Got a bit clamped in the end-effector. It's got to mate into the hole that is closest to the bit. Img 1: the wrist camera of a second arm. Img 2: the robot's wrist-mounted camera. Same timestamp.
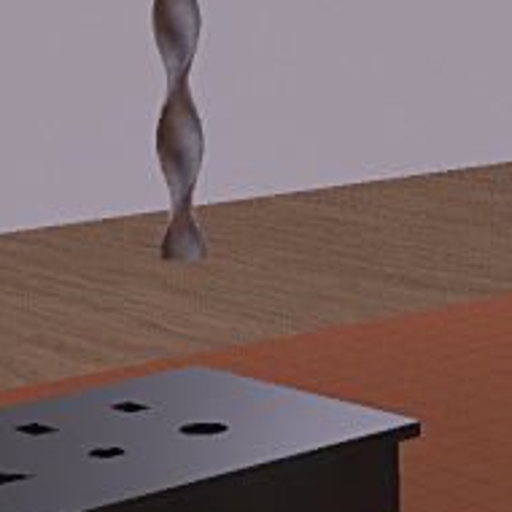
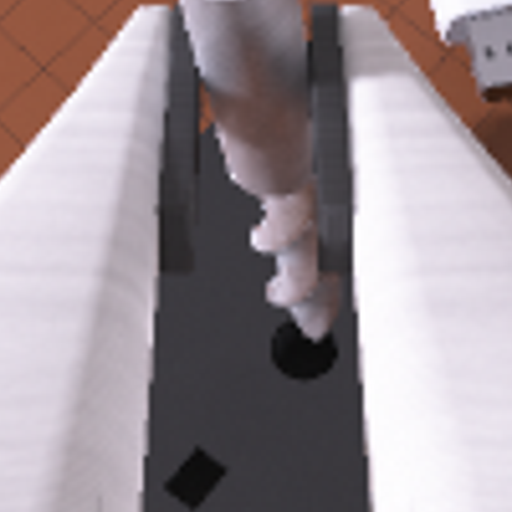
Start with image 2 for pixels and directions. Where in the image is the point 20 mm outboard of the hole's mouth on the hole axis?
(308, 312)

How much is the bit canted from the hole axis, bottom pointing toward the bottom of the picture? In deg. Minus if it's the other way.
0

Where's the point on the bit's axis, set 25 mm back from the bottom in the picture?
(294, 249)

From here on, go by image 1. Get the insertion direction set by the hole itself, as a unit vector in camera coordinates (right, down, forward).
[0.05, 0.98, 0.20]

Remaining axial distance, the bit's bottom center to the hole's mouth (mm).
31.3 mm

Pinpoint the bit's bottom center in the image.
(183, 258)

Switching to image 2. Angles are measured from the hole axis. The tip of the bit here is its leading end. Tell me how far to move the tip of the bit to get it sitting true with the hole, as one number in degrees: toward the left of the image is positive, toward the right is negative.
5°

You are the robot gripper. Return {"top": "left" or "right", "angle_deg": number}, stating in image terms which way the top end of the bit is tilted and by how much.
{"top": "left", "angle_deg": 5}

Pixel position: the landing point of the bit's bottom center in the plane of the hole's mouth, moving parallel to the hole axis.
(300, 365)

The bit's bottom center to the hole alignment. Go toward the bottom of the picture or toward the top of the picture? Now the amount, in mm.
2.3 mm up

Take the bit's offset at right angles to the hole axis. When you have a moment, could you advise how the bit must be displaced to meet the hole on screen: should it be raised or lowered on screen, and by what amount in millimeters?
Raised, 2.3 mm

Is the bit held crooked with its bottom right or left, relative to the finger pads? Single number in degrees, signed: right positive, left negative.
5

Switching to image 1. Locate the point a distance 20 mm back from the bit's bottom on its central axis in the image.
(179, 146)

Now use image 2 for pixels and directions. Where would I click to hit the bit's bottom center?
(307, 307)

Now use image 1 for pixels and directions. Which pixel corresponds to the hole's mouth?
(203, 428)

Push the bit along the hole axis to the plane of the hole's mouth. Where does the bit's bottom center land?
(191, 427)

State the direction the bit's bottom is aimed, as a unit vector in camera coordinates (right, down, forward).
[0.03, 0.99, 0.12]

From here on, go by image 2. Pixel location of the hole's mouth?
(304, 348)

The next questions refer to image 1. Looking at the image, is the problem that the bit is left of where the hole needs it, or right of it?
It's left of it.

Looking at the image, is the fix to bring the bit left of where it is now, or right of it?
The fix is to bring it right.
